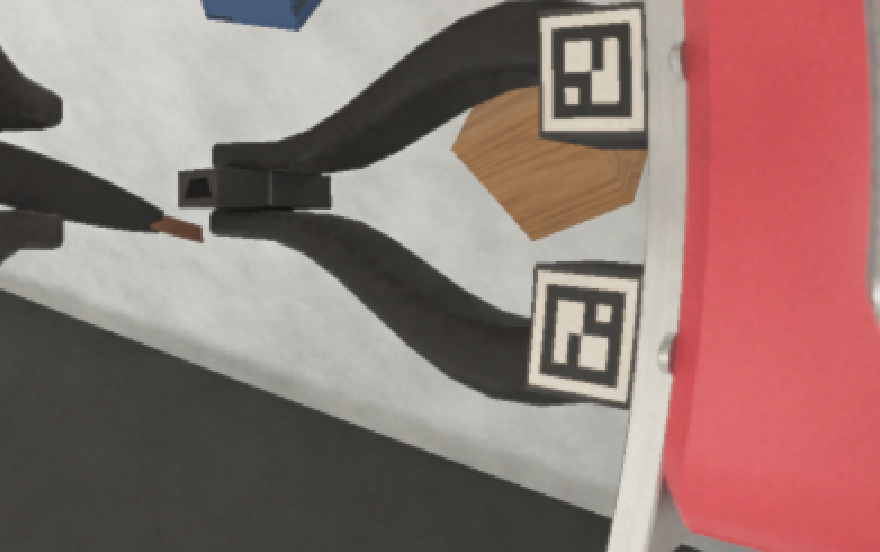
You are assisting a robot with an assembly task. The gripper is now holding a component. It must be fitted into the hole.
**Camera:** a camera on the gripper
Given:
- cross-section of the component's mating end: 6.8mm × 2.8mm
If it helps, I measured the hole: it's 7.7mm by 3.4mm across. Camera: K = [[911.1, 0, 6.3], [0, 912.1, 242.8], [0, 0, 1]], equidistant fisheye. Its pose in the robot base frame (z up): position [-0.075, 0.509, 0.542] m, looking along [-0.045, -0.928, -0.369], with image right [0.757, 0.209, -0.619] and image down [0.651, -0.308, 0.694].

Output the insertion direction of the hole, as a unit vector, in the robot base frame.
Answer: [0.65, -0.25, -0.72]

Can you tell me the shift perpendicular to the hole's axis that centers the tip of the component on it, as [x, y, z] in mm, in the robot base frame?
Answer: [-5.2, 2.1, -5.4]

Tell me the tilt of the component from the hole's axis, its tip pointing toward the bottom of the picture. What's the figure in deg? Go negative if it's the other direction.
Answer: 11

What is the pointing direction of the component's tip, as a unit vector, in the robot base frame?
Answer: [0.65, -0.49, -0.58]

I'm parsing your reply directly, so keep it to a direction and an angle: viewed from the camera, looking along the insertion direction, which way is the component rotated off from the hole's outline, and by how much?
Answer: clockwise 11°

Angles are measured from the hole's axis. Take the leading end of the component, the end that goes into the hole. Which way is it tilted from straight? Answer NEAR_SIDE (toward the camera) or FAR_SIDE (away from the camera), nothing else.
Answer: FAR_SIDE

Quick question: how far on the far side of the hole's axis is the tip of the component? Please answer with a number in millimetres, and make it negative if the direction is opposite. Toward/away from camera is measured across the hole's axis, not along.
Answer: -0.7

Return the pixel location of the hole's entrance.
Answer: [197, 188]

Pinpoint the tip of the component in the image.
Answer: [191, 232]

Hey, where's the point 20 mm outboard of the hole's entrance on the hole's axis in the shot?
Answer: [103, 184]

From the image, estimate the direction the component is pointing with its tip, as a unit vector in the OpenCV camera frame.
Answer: [0.75, 0.18, 0.64]

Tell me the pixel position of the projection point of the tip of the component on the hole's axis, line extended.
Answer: [189, 187]

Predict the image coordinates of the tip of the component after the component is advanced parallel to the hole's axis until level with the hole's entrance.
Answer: [198, 232]
